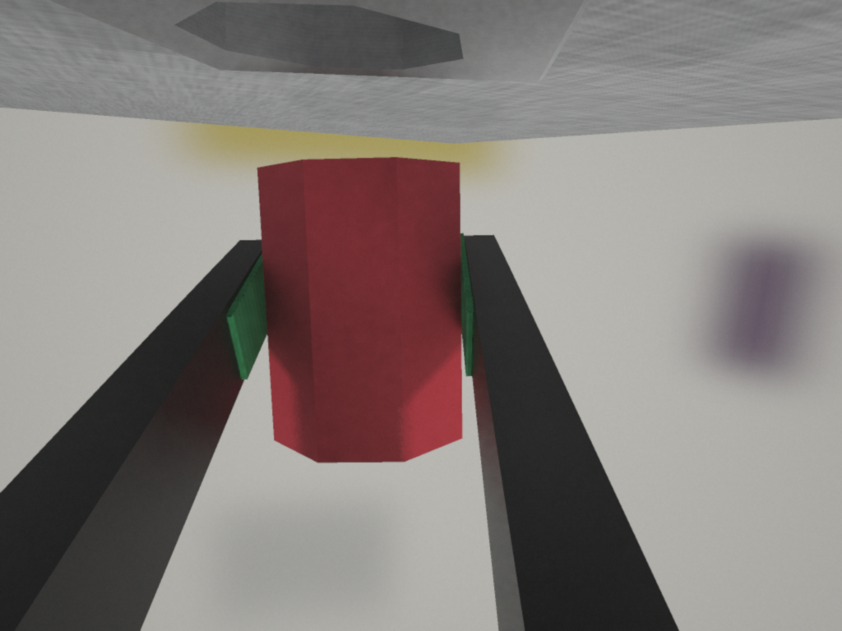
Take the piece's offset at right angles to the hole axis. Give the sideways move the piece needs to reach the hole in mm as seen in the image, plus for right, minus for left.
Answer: -4.8 mm
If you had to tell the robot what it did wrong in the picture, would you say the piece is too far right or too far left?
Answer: I'd say it's too far right.
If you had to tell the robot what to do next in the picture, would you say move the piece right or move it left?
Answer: I'd say move it left.
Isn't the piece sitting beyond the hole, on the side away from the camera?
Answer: Yes
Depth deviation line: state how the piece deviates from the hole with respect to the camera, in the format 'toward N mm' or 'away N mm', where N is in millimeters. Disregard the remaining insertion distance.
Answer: away 20.9 mm
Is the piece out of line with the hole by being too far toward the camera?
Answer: No
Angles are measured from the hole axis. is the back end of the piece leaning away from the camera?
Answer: no
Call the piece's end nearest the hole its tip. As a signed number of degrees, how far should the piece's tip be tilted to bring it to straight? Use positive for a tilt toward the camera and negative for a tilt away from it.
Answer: +5.4°
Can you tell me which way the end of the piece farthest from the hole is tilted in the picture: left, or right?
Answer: Right
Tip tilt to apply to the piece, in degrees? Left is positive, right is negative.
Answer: -3.7°
